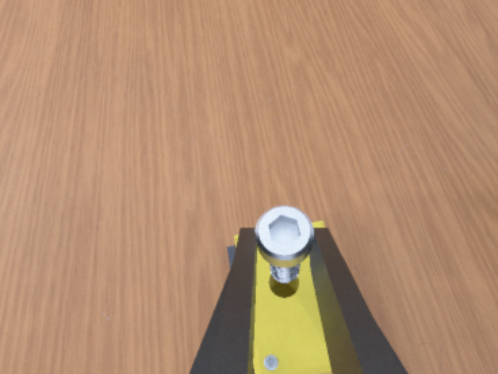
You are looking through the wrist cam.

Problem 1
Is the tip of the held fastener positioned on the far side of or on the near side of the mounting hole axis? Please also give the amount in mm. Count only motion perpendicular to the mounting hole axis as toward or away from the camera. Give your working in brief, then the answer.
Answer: Tip at (284, 268), mounting hole at (284, 282)
Gap along the axis ≈ 9.9 mm
Pushed straight in, it lands at (283, 277)
Its miss has a component of 4.4 px to the far side
Scale that way ≈ 2.85 px/mm
Offset = 4.4 / 2.85 = 1.5 mm
Answer: far side, 1.5 mm

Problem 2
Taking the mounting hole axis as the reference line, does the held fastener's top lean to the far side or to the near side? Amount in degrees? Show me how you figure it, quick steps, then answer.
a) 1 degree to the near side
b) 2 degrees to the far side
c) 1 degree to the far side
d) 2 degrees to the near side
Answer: If it were straight, the held fastener would be seen about 19° from end-on
It's seen about 17° from end-on
Its top leans 19 - 17 = 2° to the near side, so its tip points to the far side
Answer: d

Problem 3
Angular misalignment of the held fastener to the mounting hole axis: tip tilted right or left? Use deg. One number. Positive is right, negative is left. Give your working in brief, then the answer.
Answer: Tip at (284, 268)
30 mm back along its center line: (284, 233)
If it were straight, that would be at (289, 230)
The difference has a component of 4.7 px left
At about 3.74 px/mm, that's 4.7 / 3.74 = 1.3 mm
Its top leans asin(1.3 / 30) = 2° that way, so its tip points right
Answer: 2

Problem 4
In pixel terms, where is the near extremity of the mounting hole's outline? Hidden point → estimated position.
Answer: (282, 297)

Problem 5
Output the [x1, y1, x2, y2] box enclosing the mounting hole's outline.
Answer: [268, 267, 299, 297]

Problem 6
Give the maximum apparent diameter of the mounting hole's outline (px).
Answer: 31 px

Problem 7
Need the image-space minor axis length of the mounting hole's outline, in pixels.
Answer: 30 px

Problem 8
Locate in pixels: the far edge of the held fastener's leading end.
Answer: (286, 254)

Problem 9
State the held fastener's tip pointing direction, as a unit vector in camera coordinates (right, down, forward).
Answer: [0.05, 0.53, 0.85]
